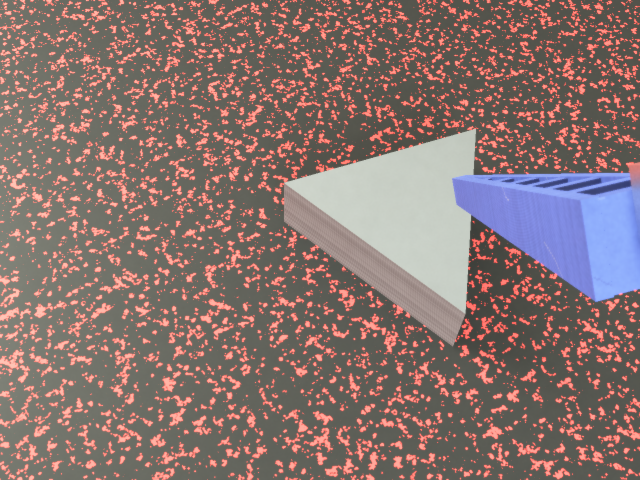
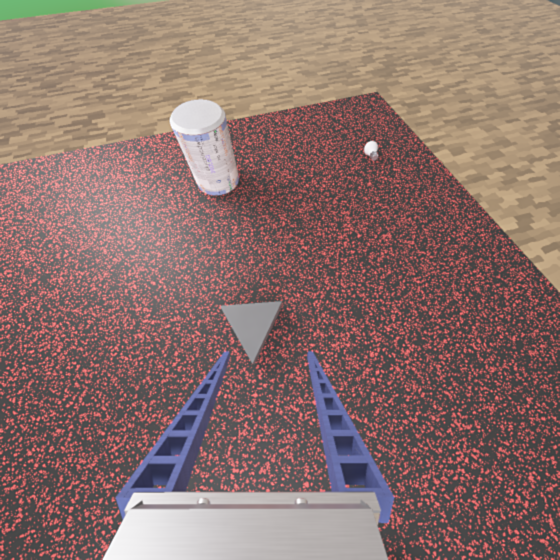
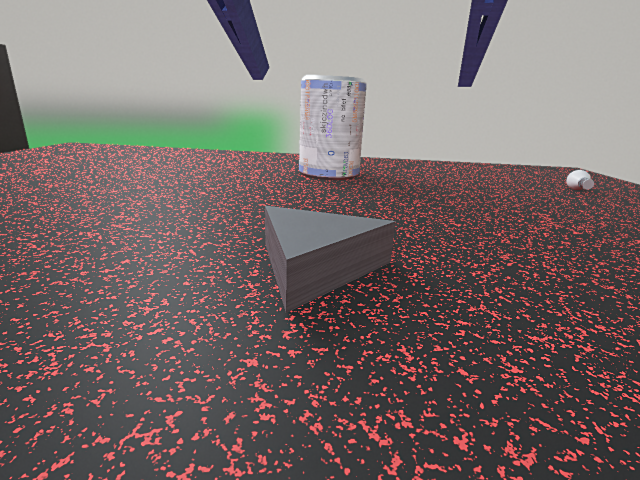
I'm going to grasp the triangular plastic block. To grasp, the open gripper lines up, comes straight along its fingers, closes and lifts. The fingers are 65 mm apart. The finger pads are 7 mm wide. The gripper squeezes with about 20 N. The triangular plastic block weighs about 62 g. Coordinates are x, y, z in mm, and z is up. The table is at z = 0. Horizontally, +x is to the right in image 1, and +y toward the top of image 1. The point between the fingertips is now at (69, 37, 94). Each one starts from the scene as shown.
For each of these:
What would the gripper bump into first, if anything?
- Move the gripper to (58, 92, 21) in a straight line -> The triangular plastic block
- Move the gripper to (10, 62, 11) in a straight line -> The triangular plastic block
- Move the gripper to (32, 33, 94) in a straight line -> Nothing
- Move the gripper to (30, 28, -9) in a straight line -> The table
